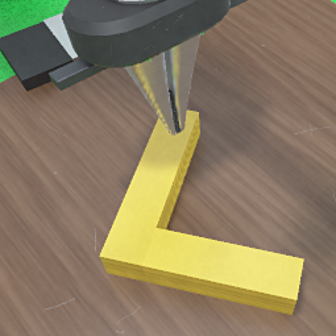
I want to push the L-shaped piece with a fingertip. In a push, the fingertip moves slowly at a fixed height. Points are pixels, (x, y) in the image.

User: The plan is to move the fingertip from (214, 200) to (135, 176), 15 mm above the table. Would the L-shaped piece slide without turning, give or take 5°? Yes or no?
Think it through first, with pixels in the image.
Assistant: In the image, it goes mostly left.
The center of mass is at (182, 220).
The push's line passes above the center of mass.
Pushing left, above the center of mass, turns it counterclockwise.
Answer: No
